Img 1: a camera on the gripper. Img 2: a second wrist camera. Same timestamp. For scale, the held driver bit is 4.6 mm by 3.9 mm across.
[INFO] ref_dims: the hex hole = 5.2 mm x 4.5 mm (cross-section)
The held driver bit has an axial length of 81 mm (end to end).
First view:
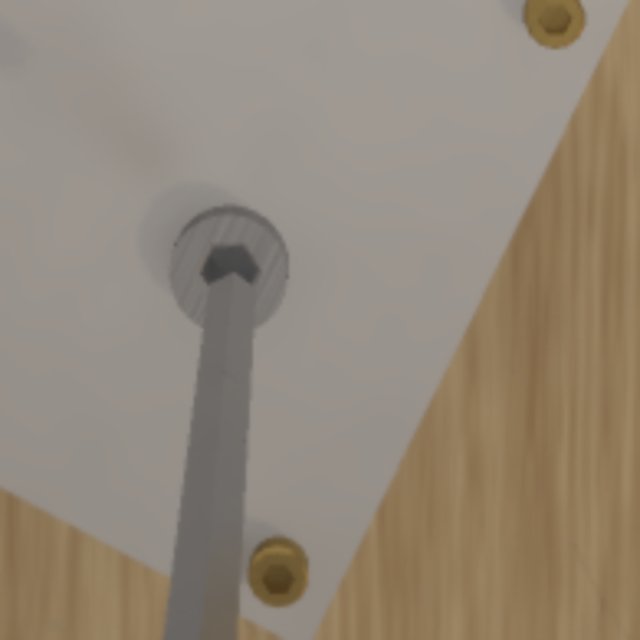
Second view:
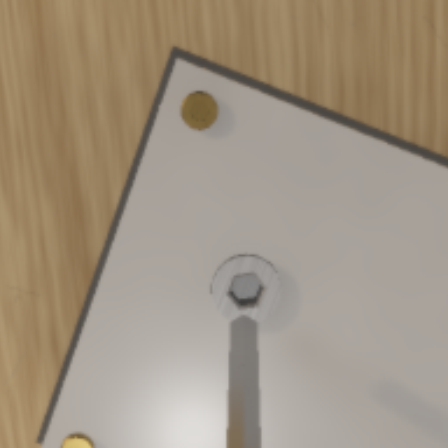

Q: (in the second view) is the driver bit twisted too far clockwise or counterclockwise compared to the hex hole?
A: counterclockwise

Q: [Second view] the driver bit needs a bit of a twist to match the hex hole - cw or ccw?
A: cw

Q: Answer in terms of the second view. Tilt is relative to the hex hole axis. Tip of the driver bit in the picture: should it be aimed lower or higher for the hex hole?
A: lower

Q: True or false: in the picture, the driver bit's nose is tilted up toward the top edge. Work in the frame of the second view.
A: True

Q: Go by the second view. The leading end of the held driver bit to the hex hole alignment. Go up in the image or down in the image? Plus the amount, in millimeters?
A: up, 3.3 mm

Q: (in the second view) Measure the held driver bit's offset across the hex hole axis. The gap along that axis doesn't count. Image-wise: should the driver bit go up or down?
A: Up

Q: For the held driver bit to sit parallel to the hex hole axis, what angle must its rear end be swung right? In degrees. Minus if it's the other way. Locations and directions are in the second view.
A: 3

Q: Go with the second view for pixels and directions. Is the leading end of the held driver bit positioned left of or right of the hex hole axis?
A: left
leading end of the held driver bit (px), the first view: [231, 299]
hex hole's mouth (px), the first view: [228, 274]
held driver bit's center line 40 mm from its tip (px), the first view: [207, 562]
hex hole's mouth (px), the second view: [246, 290]
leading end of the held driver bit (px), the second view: [243, 328]
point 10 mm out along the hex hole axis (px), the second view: [250, 304]
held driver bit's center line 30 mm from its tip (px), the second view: [243, 414]
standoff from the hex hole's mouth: 10.8 mm
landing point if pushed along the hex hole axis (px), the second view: [240, 312]
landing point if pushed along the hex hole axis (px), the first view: [242, 238]
